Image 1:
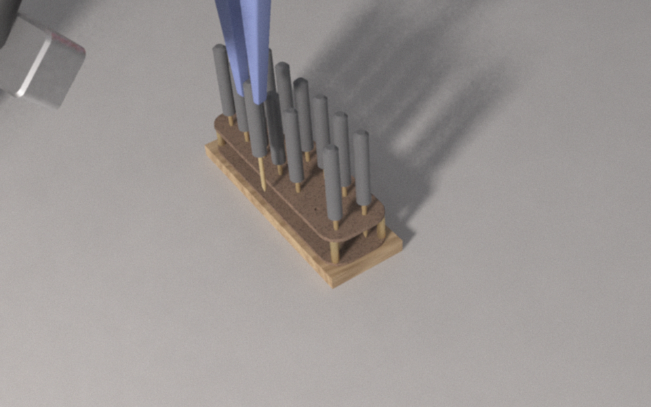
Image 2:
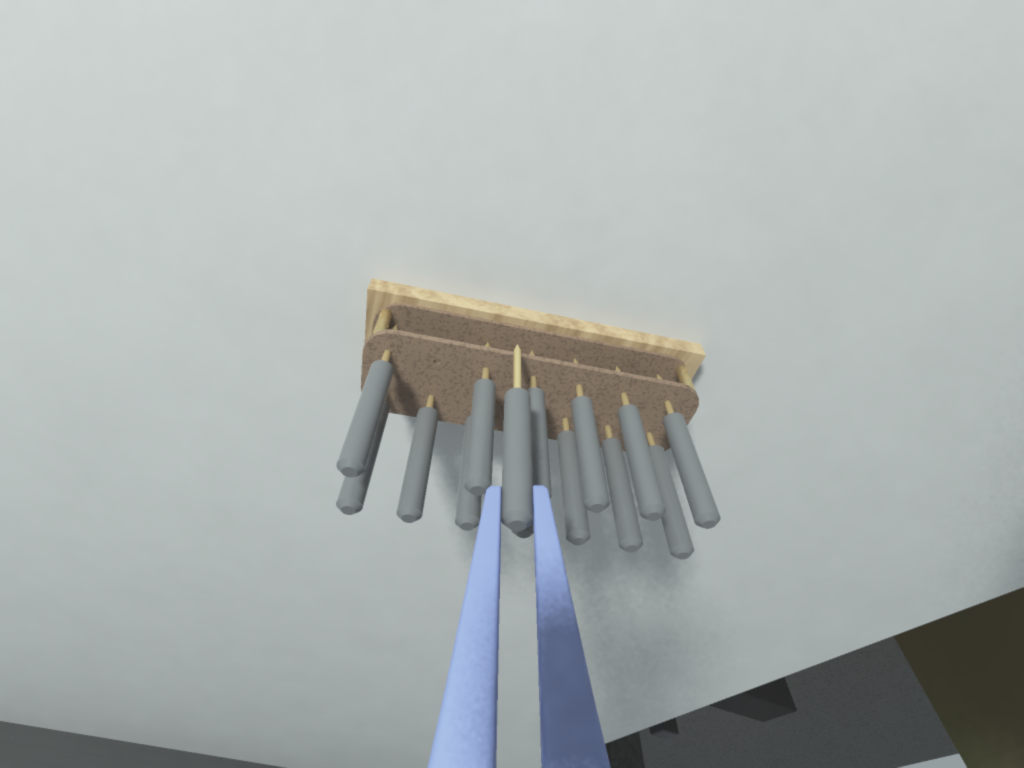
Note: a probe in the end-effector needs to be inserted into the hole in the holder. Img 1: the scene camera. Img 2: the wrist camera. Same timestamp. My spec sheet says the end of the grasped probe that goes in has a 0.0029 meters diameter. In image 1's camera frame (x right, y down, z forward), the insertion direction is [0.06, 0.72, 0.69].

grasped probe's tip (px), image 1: (264, 191)
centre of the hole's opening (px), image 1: (316, 209)
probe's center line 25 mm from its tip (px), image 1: (260, 160)
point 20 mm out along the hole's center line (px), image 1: (314, 184)
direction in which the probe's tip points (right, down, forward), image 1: [0.06, 0.72, 0.69]
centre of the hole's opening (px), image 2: (437, 361)
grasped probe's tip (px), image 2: (517, 344)
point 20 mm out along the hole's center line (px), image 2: (431, 393)
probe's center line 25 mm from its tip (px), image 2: (517, 385)
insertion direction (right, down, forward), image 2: [0.00, -0.64, 0.76]
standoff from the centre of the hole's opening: 3.3 mm
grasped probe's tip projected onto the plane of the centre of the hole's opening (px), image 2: (517, 340)
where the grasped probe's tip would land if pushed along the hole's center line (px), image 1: (265, 195)
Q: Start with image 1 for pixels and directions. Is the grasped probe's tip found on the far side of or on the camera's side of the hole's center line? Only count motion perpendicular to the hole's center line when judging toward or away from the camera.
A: far side
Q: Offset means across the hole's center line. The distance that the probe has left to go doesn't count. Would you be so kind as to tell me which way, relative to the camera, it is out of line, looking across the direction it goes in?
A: Away from the camera
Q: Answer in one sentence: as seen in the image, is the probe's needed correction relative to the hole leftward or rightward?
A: Its needed correction is rightward.
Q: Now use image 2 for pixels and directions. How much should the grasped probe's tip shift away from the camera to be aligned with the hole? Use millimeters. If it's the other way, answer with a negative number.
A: 15.0
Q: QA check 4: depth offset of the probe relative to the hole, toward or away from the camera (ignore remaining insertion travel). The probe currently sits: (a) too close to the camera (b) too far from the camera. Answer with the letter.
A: a
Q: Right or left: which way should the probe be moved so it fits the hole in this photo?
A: left
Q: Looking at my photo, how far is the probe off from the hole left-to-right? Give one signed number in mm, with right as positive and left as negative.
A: +31.5 mm
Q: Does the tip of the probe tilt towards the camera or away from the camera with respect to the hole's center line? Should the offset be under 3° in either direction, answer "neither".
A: neither
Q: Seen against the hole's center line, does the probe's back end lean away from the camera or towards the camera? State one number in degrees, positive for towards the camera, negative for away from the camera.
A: 0
